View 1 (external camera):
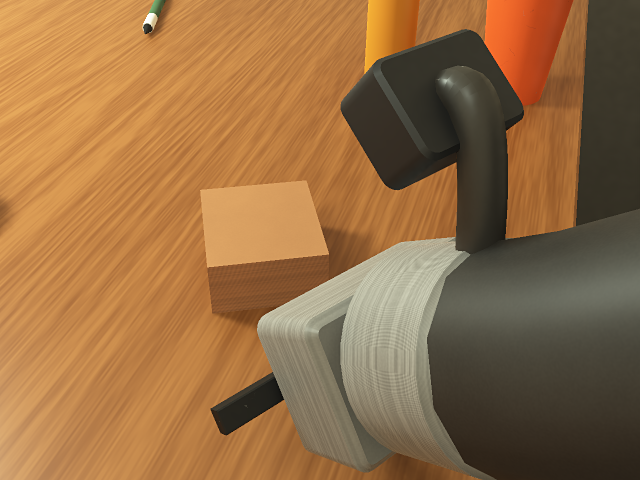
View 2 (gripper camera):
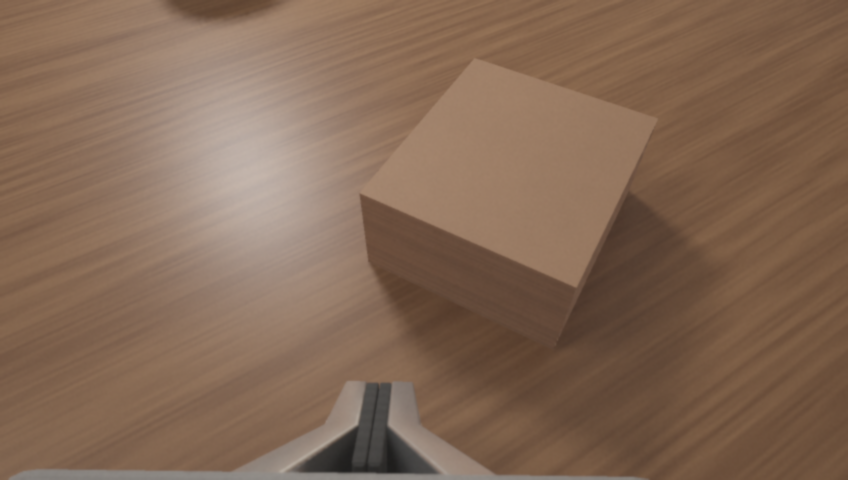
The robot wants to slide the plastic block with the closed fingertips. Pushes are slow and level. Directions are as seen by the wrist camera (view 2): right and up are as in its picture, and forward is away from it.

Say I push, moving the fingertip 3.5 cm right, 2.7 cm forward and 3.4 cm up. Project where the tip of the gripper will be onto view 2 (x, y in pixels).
(522, 244)

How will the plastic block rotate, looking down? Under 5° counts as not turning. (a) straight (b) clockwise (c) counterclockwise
c

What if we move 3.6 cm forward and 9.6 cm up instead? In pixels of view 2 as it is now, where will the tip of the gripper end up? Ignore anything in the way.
(389, 21)

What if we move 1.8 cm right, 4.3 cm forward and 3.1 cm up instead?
(454, 255)

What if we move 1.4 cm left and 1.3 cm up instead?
(314, 347)
